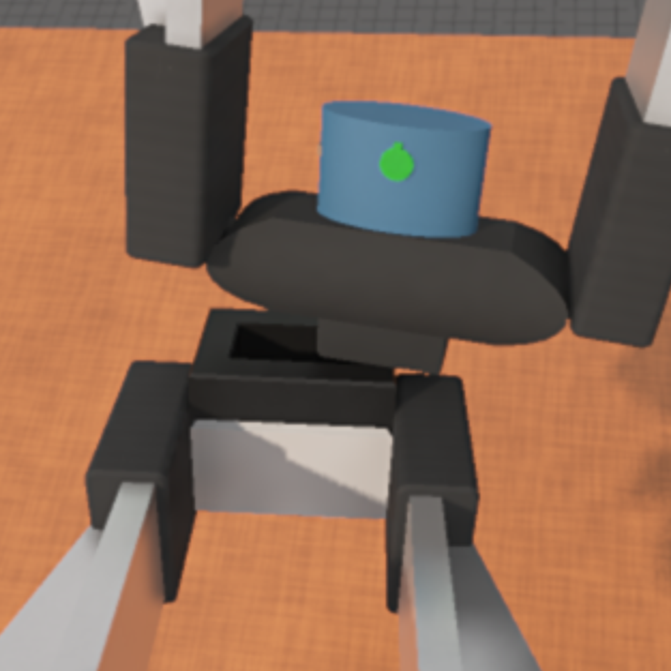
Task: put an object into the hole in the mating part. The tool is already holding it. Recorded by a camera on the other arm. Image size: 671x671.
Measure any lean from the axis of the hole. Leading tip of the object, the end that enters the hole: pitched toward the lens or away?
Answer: Away
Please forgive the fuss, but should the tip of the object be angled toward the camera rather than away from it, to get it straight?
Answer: Yes
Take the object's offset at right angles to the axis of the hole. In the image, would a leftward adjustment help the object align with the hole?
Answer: Yes
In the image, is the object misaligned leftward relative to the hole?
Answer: No
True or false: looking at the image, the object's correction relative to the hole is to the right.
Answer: False
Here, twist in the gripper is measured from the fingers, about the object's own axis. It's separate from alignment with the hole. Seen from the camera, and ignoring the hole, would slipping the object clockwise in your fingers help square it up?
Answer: No
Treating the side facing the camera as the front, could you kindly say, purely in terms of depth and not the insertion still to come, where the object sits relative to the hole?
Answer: In front of it
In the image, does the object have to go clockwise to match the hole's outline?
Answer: No.
